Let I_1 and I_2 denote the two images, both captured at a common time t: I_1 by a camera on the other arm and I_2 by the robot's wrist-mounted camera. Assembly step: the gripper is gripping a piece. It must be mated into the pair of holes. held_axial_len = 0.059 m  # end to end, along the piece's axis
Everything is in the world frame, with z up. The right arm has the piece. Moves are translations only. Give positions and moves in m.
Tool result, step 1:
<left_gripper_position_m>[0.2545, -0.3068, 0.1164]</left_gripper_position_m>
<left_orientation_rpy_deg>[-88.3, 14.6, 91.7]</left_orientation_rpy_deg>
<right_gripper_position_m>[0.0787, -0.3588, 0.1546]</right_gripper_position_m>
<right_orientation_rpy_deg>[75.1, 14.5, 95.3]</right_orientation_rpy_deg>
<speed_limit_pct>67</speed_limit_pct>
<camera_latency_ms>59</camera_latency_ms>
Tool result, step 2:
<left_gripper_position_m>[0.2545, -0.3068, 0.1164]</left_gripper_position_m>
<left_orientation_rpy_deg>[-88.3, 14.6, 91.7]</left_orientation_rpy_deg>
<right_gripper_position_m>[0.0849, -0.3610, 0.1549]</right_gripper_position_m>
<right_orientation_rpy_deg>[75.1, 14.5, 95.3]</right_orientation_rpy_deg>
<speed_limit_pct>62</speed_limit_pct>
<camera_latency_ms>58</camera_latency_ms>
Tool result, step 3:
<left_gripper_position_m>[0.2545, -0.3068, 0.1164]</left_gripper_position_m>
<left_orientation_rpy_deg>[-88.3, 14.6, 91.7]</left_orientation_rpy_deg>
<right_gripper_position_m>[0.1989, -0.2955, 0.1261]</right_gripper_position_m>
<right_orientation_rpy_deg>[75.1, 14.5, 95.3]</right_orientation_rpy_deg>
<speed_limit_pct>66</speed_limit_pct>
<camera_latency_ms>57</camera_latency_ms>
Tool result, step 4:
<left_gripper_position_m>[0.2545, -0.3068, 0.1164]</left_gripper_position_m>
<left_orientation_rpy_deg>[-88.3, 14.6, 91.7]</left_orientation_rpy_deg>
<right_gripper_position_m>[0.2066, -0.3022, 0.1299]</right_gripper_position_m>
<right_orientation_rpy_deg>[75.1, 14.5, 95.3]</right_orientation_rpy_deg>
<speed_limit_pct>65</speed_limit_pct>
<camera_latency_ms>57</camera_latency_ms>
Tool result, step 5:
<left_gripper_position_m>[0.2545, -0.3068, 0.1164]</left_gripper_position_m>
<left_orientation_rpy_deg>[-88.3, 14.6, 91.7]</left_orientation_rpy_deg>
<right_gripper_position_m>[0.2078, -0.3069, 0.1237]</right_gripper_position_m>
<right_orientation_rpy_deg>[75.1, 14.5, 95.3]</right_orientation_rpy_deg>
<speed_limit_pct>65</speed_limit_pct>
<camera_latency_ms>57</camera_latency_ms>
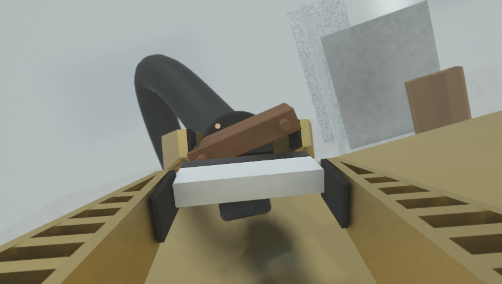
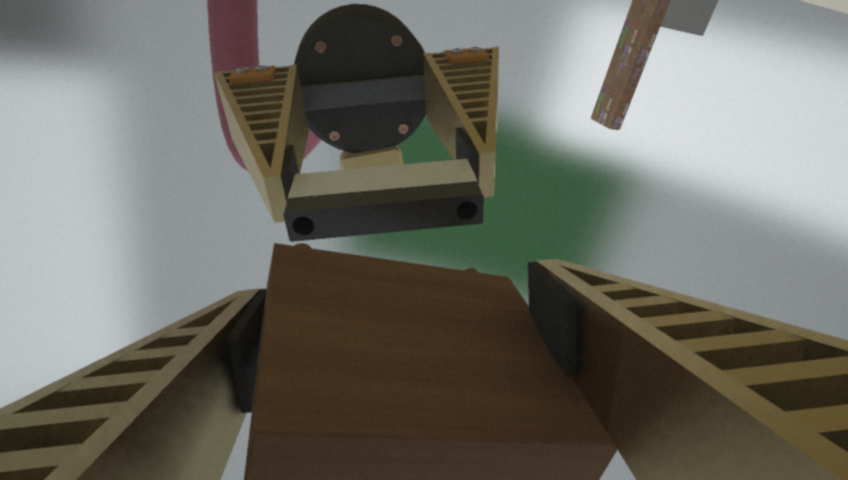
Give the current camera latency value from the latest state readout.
57 ms
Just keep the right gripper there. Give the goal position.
[0.2078, -0.3069, 0.1237]
